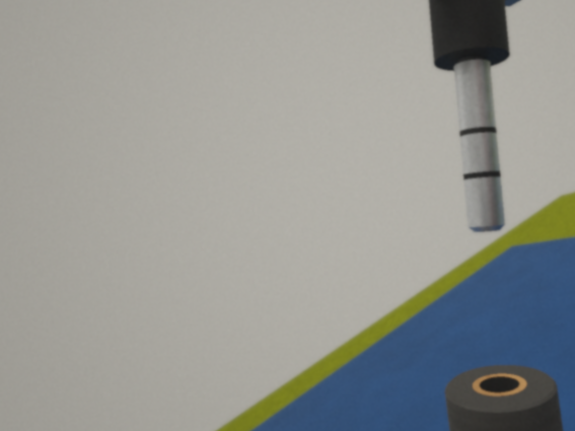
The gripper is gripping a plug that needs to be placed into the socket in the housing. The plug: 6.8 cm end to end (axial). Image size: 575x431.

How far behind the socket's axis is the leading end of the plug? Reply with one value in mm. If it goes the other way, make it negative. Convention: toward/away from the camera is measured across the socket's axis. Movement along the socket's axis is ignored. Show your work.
Tip at (486, 231), socket at (499, 384)
Gap along the axis ≈ 26.9 mm
Pushed straight in, it lands at (507, 390)
Its miss has a component of 6.5 px toward the viewer
Scale that way ≈ 2.45 px/mm
Offset = 6.5 / 2.45 = 2.7 mm
So: -2.7
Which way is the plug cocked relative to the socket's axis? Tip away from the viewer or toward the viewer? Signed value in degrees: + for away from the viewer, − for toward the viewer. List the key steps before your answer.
If it were straight, the plug would be seen about 84° from end-on
It's seen about 87° from end-on
Its back end leans 87 - 84 = 3° away from the viewer, so its tip points toward the viewer
So: -3
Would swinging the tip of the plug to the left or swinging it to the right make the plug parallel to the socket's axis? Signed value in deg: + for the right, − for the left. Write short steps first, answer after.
Tip at (486, 231)
30 mm back along its center line: (471, 60)
If it were straight, that would be at (464, 59)
The difference has a component of 7.3 px to the right
At about 5.82 px/mm, that's 7.3 / 5.82 = 1.3 mm
Its back end leans asin(1.3 / 30) = 2° that way, so its tip points to the left
So: 2
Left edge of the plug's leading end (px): (473, 232)
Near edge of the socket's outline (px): (500, 393)
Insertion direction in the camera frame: [0.12, 0.99, -0.05]
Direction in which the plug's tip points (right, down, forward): [0.07, 0.99, -0.08]
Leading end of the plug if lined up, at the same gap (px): (479, 230)
